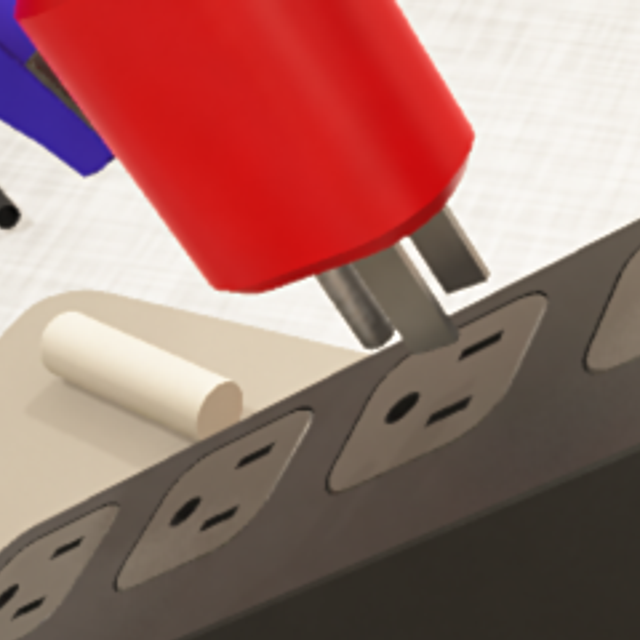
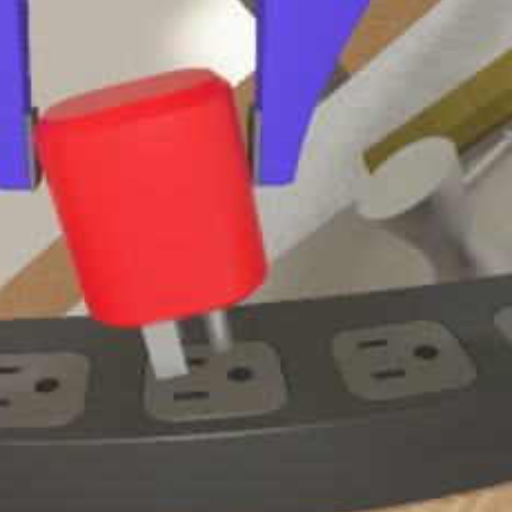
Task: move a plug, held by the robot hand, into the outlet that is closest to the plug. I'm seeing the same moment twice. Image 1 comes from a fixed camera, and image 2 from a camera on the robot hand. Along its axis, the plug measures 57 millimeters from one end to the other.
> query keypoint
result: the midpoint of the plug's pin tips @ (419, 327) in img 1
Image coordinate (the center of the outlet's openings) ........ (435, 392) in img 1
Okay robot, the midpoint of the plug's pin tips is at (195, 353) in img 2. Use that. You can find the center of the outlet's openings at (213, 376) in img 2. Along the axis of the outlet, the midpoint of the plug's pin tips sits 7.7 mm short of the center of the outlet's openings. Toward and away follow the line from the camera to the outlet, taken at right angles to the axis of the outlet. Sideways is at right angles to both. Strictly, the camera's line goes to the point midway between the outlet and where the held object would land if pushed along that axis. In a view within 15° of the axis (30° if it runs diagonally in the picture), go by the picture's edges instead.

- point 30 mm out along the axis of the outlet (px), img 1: (269, 209)
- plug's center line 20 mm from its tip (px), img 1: (329, 191)
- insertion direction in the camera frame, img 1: [0.59, 0.65, 0.48]
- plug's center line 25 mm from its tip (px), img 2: (168, 249)
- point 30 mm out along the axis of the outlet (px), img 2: (206, 252)
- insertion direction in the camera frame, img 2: [0.09, 0.95, 0.30]
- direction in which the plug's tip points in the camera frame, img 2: [0.24, 0.92, 0.32]
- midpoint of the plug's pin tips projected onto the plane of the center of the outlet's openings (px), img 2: (197, 382)
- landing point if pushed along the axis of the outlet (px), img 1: (460, 373)
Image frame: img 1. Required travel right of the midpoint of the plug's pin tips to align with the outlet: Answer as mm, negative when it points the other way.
-3.9
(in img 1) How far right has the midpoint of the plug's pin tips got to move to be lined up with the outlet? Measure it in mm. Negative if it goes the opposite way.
-3.9
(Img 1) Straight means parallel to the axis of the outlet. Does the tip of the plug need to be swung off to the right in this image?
Yes.
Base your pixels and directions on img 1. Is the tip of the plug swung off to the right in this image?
No.
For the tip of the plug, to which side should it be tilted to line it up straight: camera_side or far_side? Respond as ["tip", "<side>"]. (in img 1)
["tip", "camera_side"]
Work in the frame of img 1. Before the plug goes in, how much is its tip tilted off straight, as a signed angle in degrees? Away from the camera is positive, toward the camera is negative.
+4°
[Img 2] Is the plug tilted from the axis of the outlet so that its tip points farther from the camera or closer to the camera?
farther
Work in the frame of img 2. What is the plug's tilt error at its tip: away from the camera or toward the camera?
The tip is off by 2° away from the camera.
